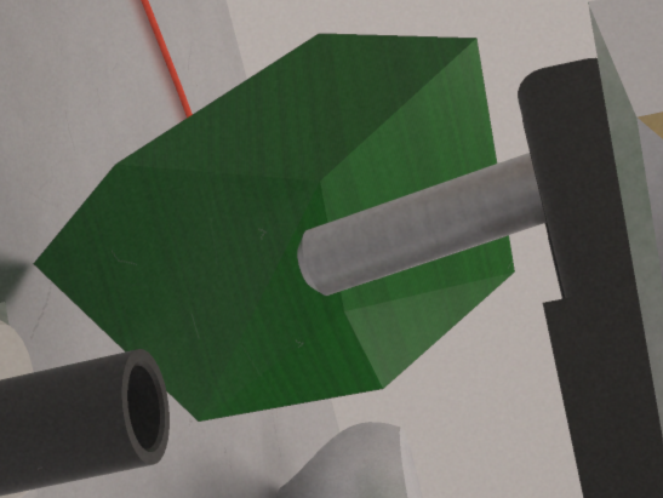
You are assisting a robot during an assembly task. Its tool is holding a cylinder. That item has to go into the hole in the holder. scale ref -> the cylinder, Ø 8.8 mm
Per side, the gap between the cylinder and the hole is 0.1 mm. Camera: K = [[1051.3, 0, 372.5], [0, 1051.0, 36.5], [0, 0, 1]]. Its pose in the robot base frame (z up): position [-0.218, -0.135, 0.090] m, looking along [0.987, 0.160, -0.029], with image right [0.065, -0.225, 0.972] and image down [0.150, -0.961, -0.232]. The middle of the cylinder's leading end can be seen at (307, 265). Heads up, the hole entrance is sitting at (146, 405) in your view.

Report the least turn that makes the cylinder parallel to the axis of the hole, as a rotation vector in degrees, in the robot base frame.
[6, 7, 1]
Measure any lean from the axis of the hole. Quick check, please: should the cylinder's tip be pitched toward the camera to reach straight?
Yes
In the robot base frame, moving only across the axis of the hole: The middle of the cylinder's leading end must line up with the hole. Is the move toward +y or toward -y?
-y
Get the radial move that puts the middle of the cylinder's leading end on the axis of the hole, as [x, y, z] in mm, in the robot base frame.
[-20.5, -10.5, -2.3]
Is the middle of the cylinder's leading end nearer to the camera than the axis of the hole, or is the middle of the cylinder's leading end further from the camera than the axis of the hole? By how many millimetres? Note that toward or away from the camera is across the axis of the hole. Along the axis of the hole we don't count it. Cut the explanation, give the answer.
further, 20 mm
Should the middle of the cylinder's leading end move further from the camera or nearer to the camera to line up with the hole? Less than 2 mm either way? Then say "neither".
nearer
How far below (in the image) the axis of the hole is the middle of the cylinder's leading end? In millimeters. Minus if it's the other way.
-12
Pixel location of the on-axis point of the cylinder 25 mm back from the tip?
(484, 205)
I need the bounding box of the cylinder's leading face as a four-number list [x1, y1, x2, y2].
[297, 244, 317, 287]
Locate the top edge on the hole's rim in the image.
(140, 364)
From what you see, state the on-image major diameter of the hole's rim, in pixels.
84 px
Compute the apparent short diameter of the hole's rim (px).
33 px
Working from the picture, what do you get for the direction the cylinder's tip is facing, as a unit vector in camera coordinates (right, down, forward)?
[-0.91, 0.35, 0.23]
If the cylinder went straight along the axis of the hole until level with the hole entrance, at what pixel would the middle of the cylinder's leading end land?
(190, 292)
